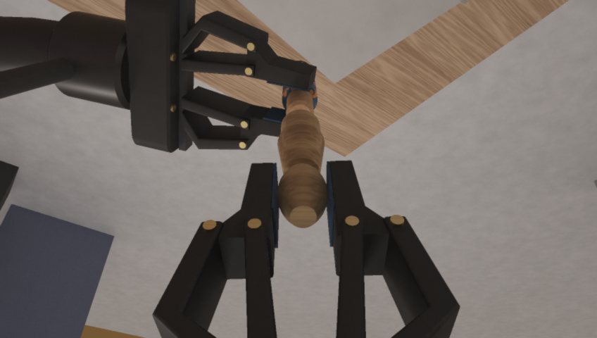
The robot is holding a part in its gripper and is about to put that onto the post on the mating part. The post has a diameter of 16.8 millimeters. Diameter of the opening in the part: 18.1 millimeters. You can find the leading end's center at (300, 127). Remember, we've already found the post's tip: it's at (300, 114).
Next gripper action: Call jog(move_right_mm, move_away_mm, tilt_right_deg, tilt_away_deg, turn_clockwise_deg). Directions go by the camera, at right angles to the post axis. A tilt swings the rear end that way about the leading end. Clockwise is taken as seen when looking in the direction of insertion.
jog(0.0, 0.0, 0, 0, 0)
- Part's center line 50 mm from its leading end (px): (301, 169)
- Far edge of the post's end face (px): (300, 124)
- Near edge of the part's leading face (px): (300, 109)
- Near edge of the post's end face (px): (299, 104)
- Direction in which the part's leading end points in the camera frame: [-0.01, -0.47, 0.88]
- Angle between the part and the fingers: 11°
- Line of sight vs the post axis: 21°
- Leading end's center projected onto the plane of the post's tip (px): (300, 114)
